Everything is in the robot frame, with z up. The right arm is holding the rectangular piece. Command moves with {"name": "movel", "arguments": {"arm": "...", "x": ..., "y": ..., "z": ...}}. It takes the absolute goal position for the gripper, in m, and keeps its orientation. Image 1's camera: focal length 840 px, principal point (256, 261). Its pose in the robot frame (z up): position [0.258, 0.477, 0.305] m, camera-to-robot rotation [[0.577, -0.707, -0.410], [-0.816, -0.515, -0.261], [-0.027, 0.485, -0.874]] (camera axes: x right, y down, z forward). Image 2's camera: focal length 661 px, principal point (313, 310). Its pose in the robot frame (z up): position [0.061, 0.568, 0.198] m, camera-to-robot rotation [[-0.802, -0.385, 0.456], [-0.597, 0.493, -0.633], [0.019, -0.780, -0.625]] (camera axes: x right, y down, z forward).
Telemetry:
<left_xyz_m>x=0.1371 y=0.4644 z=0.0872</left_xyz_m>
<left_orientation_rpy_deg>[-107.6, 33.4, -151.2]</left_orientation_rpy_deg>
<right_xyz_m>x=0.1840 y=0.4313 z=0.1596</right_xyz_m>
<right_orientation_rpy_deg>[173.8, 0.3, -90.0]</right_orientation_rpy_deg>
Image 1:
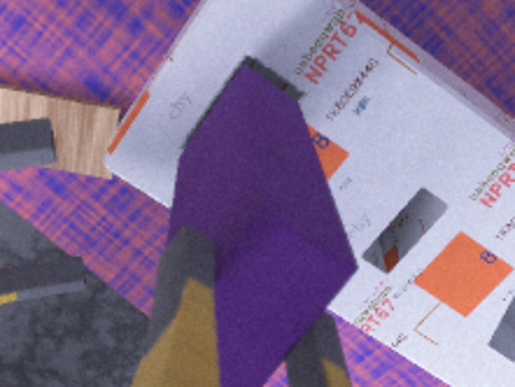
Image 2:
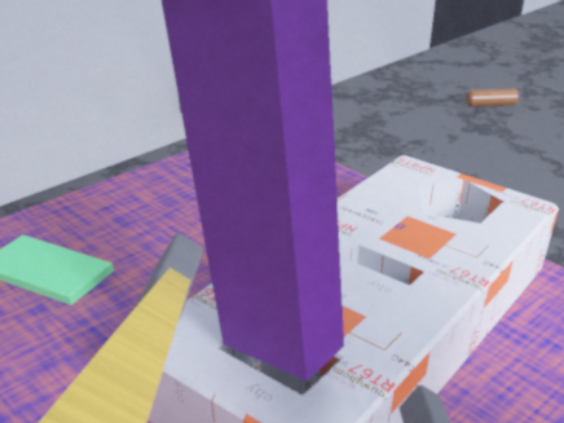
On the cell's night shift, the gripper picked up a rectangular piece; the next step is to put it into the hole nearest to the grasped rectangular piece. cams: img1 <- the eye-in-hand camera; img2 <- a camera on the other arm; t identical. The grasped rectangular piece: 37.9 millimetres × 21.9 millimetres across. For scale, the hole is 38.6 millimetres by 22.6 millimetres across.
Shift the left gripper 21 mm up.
{"name": "movel", "arguments": {"arm": "left", "x": 0.1371, "y": 0.4644, "z": 0.1082}}
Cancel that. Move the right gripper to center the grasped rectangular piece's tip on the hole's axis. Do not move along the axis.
{"name": "movel", "arguments": {"arm": "right", "x": 0.1860, "y": 0.4313, "z": 0.1596}}
